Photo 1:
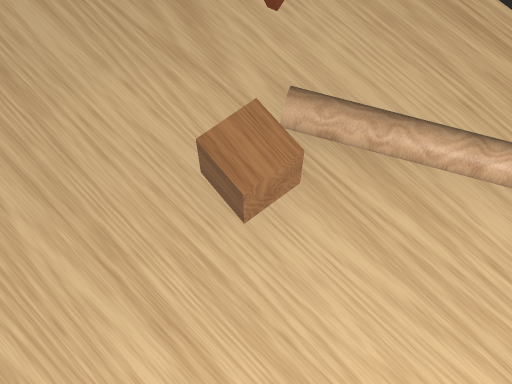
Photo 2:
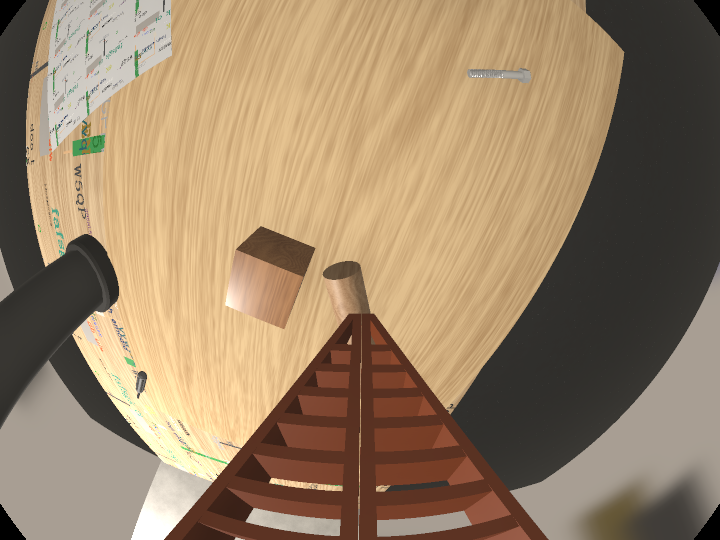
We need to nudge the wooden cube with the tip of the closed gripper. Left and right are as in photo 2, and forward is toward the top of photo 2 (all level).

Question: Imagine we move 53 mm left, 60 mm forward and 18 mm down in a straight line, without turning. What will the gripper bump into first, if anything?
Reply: Nothing
